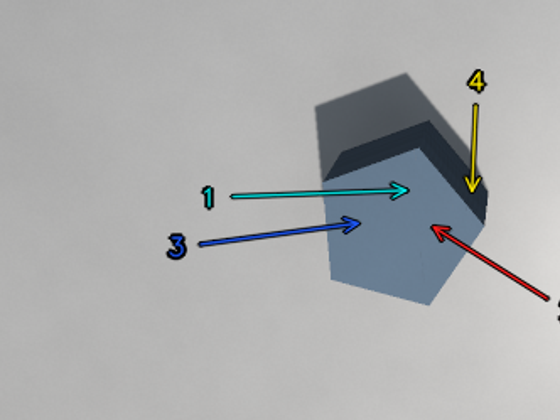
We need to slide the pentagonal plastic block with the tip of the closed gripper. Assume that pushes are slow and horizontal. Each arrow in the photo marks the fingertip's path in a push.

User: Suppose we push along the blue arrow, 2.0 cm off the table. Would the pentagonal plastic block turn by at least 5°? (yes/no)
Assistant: no

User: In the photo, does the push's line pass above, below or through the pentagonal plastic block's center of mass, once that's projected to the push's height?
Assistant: Through it

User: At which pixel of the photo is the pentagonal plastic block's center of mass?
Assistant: (403, 211)

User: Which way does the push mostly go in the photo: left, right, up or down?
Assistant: right
